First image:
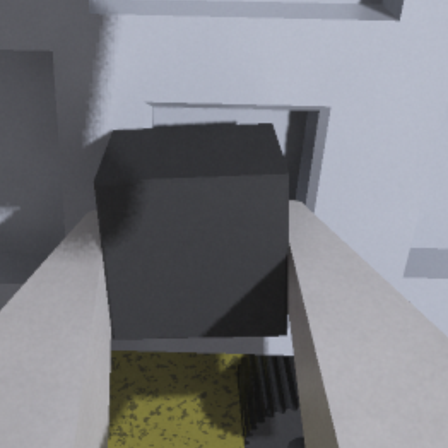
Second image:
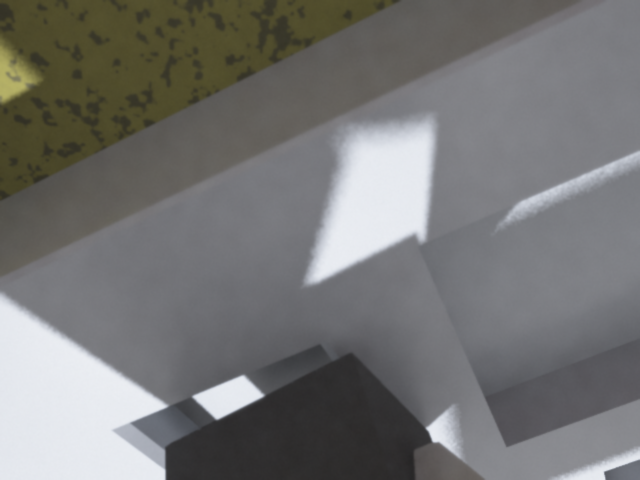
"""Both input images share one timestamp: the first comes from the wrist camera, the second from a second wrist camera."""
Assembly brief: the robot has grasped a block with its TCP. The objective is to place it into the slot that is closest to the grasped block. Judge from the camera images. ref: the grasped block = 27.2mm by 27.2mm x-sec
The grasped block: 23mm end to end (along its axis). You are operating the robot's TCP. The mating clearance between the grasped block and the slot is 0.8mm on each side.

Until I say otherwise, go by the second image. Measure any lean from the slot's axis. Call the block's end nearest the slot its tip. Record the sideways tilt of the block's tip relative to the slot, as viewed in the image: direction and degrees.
Left, 4°
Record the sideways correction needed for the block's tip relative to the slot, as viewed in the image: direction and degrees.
Right, 4°
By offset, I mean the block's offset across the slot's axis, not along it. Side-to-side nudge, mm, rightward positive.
-5 mm
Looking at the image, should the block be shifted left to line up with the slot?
Yes
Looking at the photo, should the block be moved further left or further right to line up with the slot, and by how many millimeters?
Further left, 5 mm
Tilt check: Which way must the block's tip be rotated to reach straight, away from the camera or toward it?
The tip must be rotated 5° away from the camera.
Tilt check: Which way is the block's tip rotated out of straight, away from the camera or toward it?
The tip is rotated 5° toward the camera.
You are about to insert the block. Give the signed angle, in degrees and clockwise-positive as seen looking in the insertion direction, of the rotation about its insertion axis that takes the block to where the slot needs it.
+5°
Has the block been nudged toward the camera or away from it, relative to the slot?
Toward it
